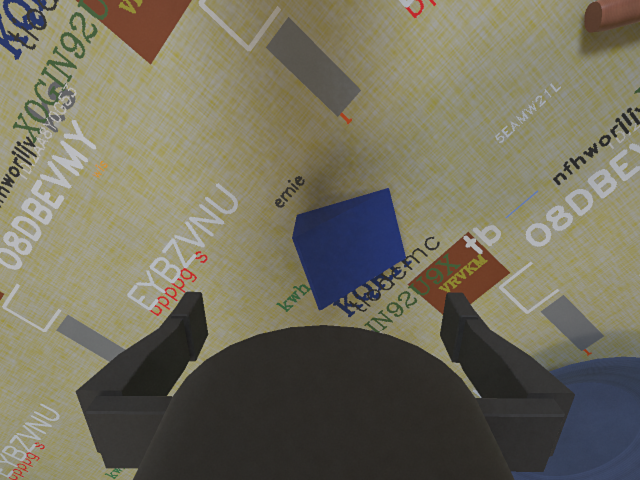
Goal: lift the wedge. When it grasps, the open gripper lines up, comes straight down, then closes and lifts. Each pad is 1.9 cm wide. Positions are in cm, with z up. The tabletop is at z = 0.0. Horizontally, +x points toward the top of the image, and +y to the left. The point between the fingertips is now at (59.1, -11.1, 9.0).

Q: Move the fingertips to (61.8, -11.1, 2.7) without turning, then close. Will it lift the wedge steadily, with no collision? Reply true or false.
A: false

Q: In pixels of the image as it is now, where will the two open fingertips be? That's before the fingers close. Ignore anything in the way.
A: (234, 207) and (415, 207)

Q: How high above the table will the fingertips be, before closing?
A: 2.7 cm
